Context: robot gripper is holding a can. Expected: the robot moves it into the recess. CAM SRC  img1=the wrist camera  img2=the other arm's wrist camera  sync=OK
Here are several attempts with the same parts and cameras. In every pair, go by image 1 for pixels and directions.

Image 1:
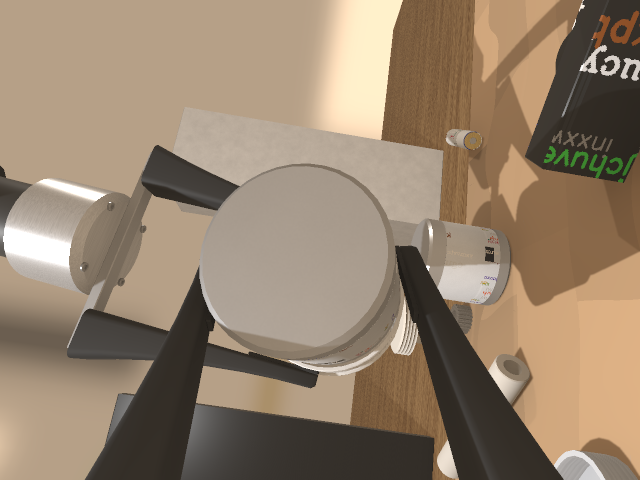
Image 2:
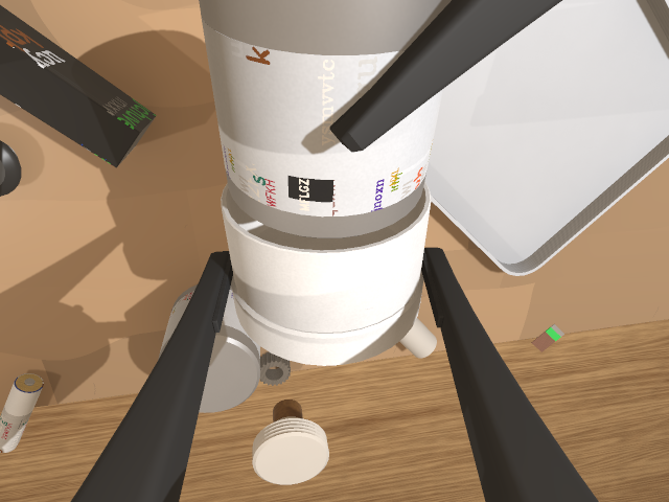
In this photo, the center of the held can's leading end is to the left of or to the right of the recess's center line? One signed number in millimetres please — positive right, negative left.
0.7
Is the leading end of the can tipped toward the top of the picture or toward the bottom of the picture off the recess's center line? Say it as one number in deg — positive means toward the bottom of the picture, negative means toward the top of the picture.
0
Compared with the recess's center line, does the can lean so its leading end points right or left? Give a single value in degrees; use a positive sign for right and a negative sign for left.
6
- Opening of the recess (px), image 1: [327, 292]

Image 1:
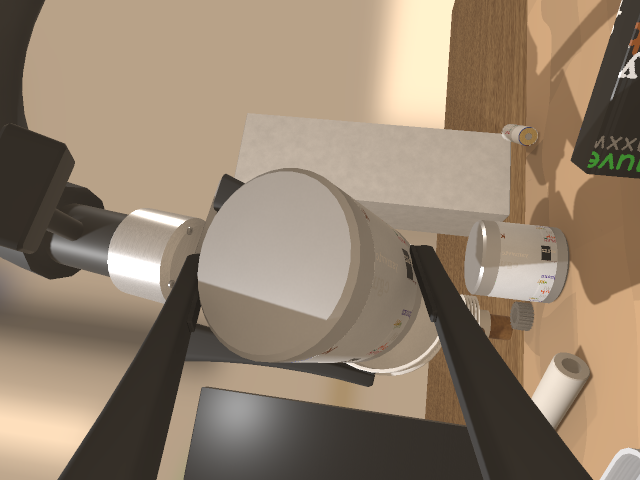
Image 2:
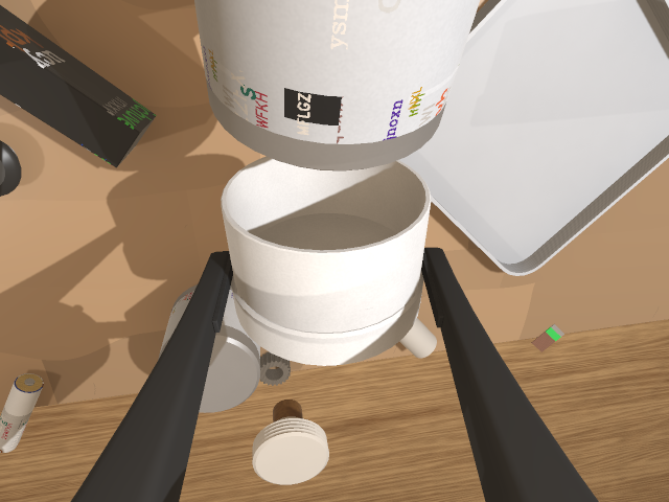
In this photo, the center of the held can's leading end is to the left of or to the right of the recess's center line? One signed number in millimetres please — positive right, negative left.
-6.9
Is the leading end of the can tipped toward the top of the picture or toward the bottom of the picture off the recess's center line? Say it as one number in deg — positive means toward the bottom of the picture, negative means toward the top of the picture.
-1
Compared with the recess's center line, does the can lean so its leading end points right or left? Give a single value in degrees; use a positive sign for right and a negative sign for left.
15
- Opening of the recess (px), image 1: [378, 301]

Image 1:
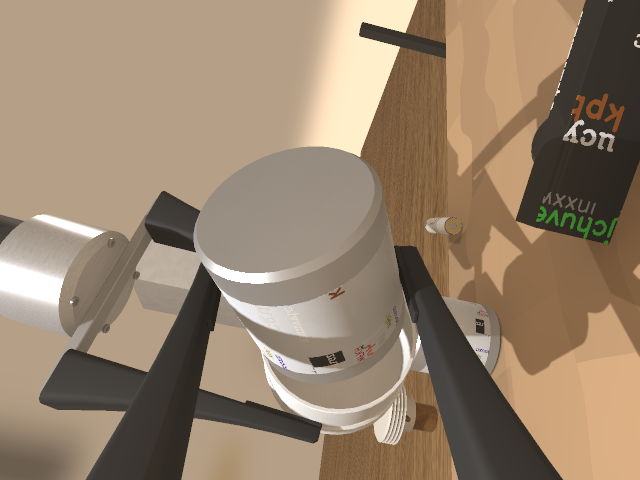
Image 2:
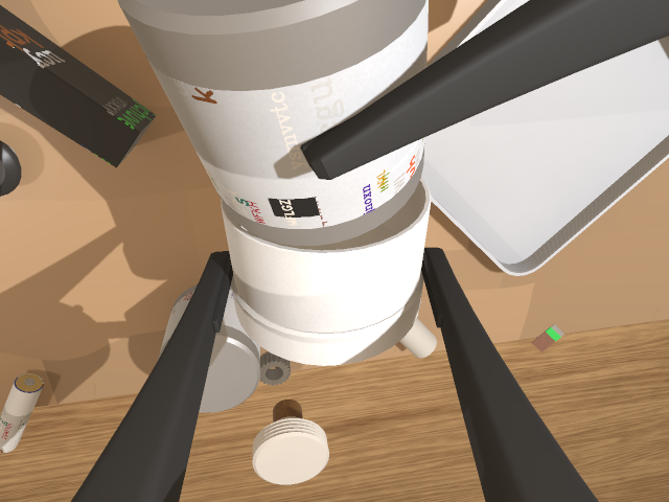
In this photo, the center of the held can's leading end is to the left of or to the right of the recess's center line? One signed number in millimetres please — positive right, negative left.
-3.8
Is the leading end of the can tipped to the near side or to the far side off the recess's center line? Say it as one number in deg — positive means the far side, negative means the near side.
-12
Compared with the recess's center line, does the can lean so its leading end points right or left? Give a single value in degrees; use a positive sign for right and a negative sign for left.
16
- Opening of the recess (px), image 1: [337, 330]

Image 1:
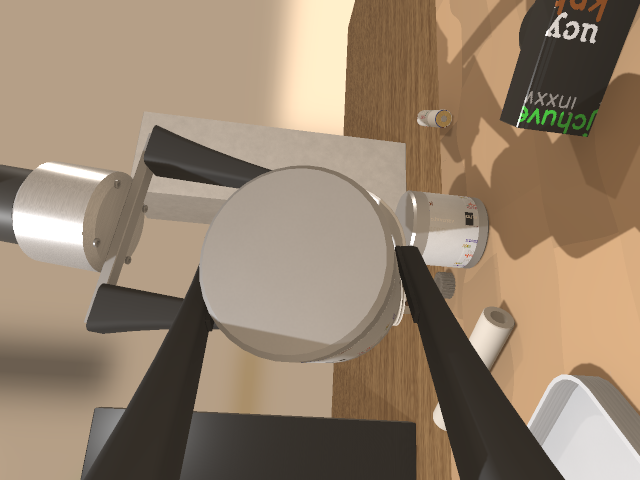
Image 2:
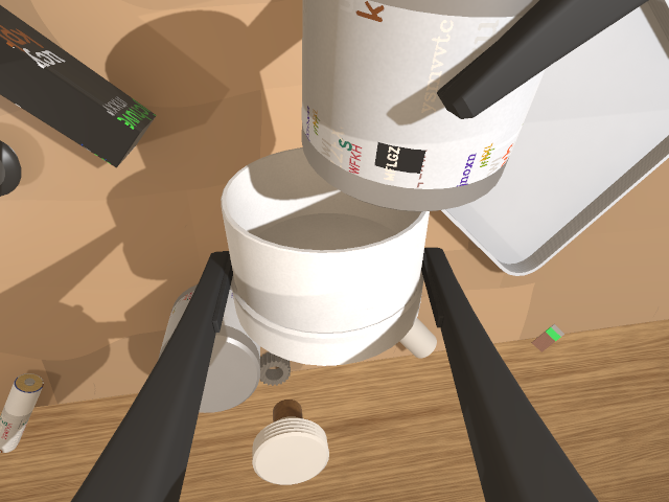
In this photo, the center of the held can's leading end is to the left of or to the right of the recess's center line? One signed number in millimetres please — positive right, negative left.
-2.9
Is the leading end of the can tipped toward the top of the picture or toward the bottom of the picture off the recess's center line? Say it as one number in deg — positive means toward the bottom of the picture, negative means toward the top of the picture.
-2
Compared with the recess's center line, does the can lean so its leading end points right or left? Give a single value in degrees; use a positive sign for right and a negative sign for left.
10
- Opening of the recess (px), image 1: [336, 246]
